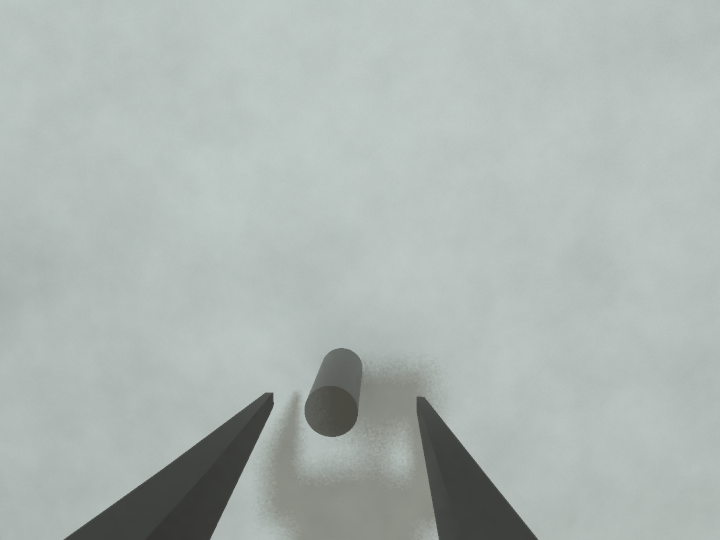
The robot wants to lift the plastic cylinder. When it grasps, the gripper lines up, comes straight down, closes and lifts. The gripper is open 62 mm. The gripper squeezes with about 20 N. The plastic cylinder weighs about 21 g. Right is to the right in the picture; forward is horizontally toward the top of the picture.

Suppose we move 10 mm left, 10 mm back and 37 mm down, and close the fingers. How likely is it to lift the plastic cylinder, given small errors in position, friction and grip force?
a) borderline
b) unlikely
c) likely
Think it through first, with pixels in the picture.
Open fingertips: (275, 384) and (389, 387)
Their height above the table: 19 mm
Way in: clear.
The fingers overlap it by 32 mm from their tips.
Width at the pads: 23 mm
Once gripped, the pads press on it head-on.
Weight: about 21 g
Center of mass: (337, 386), 3 mm horizontally from the middle of where it's gripped
The pads can hold that.
Answer: c
